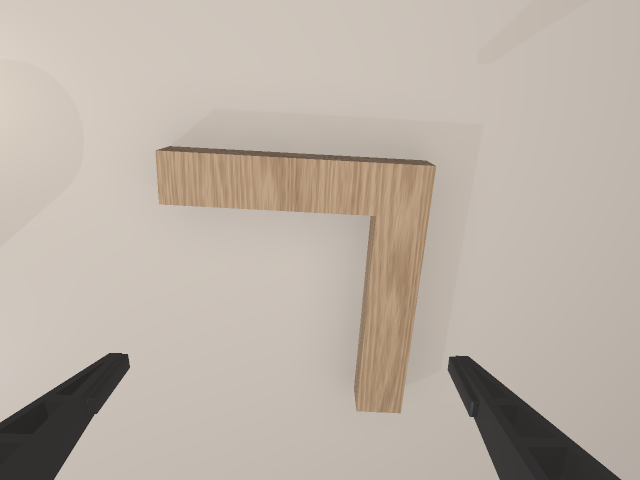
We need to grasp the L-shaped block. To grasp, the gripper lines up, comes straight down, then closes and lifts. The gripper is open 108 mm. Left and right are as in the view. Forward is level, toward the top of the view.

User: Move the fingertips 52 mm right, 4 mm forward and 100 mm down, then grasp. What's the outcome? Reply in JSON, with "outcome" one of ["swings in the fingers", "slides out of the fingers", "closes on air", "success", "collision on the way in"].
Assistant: {"outcome": "success"}
